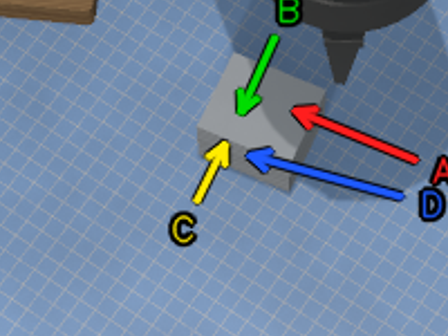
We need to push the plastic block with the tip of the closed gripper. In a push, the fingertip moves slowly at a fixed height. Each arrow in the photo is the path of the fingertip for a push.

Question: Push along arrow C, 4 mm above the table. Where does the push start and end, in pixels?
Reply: From (197, 200) to (224, 144)

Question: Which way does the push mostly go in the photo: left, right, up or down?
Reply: up

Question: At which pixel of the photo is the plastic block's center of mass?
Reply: (261, 122)

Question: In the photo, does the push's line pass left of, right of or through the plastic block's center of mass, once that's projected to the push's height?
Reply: Left of it

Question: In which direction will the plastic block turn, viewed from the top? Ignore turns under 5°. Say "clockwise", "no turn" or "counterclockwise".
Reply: clockwise
